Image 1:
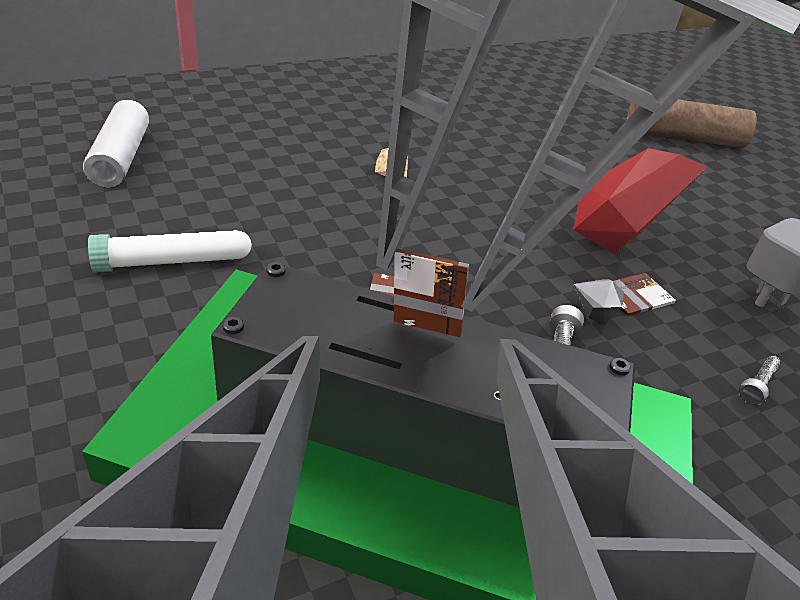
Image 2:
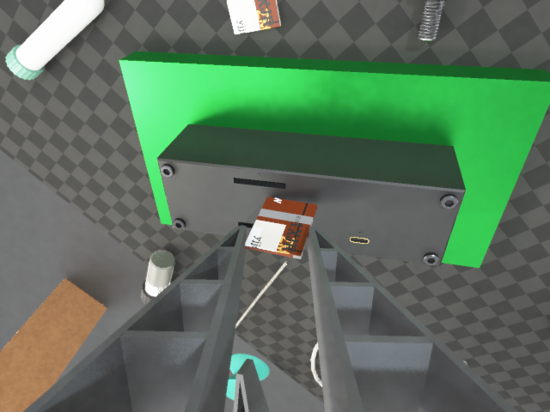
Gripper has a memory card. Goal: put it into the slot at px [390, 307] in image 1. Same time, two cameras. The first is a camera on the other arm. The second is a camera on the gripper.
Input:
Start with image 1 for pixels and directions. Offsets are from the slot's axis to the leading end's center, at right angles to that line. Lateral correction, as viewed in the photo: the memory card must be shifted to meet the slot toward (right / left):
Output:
Left
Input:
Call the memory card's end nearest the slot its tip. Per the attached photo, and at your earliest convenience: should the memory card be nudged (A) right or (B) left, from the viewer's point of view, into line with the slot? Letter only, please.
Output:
B
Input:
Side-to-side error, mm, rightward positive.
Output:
14.2 mm
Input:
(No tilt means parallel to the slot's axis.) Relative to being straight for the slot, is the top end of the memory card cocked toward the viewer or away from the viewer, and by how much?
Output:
Toward the viewer, 4°
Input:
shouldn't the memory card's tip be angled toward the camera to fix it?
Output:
yes
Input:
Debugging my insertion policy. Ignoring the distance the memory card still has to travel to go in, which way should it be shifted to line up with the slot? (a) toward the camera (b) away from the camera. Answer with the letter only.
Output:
b
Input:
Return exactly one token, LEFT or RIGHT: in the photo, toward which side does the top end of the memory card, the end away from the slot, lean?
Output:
LEFT
